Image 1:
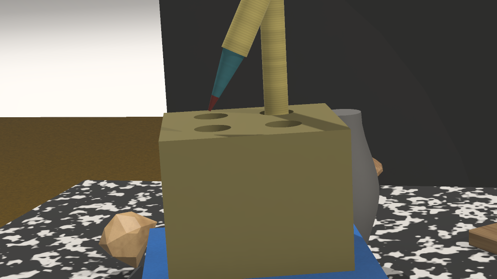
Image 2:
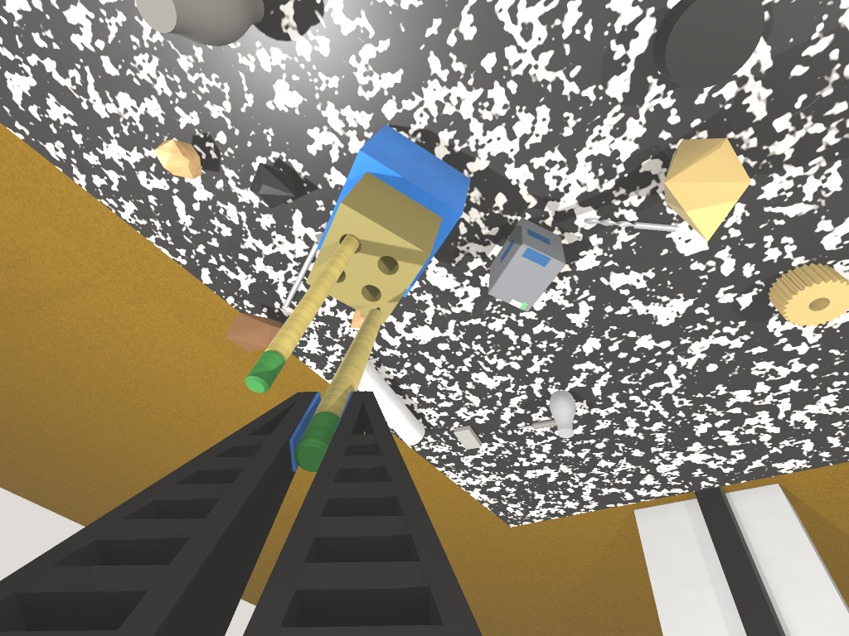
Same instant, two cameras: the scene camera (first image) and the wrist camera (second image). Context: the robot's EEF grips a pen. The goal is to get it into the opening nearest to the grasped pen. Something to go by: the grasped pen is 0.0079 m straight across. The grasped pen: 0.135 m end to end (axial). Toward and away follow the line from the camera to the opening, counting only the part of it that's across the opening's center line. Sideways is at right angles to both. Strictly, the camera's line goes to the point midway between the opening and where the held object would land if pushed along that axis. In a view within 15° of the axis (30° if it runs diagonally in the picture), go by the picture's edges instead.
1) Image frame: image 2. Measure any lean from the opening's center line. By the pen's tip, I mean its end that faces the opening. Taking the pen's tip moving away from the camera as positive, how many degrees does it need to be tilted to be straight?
-26.4°
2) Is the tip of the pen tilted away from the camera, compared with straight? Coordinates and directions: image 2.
Yes
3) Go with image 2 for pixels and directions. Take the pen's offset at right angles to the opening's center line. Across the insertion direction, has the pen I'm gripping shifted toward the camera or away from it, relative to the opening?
It has shifted away from the camera.
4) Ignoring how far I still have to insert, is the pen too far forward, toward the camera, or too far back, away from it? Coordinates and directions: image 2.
It's too far back.
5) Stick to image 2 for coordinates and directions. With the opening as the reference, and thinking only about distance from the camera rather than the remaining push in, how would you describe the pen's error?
Further from the camera than the target
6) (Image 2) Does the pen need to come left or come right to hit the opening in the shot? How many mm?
Left, 6.9 mm
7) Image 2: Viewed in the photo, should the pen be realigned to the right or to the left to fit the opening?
Left
